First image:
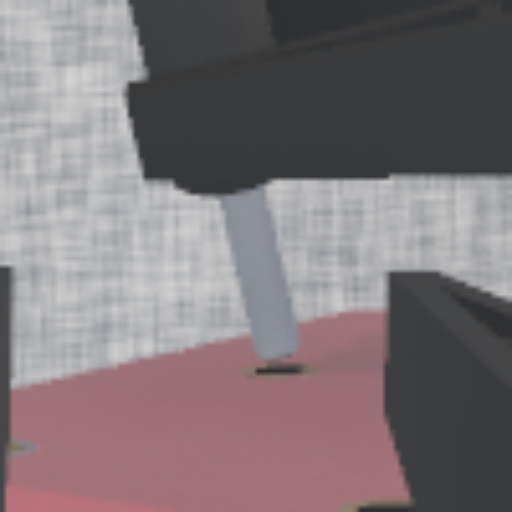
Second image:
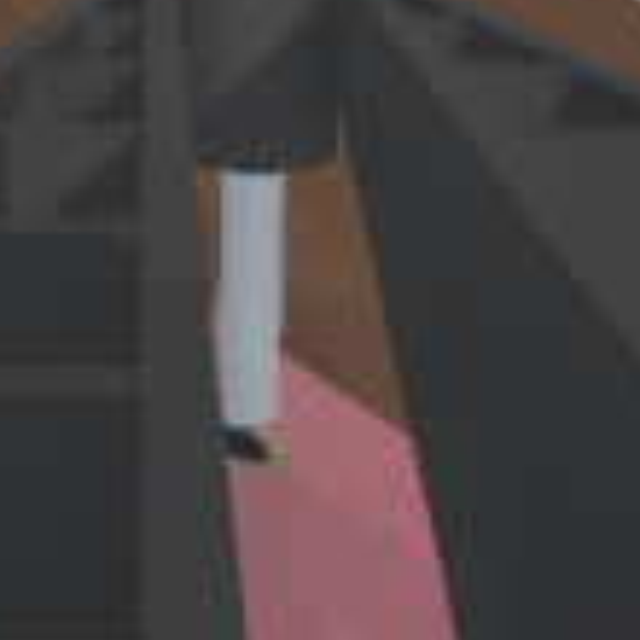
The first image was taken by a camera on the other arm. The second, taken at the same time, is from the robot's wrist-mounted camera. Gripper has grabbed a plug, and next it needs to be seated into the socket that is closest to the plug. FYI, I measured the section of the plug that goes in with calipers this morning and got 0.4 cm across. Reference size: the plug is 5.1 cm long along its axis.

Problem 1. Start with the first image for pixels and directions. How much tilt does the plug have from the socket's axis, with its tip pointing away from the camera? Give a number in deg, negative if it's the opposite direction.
+19
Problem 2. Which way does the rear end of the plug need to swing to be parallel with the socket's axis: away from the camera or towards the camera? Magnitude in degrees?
19 degrees away
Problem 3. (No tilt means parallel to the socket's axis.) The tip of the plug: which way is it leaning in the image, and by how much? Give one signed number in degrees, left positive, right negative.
-10°
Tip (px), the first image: (279, 352)
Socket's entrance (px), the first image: (279, 370)
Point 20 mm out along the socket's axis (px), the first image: (273, 137)
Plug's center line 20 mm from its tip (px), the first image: (230, 144)
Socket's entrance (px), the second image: (238, 443)
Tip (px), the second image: (247, 423)
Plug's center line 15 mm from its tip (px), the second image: (252, 196)
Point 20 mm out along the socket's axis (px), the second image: (353, 176)
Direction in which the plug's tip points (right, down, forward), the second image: [-0.02, 0.99, 0.11]
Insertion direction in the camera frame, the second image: [-0.37, 0.90, 0.22]
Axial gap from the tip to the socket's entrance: 1.6 mm
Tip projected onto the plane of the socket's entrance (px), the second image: (238, 443)
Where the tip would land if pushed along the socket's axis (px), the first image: (279, 370)
